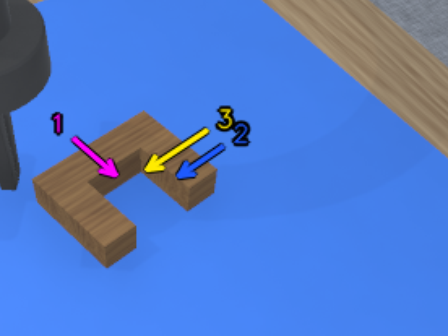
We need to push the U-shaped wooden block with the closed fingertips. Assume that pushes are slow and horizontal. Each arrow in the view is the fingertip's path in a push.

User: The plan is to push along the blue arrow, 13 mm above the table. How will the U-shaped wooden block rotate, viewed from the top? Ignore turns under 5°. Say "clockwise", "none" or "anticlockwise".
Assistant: clockwise
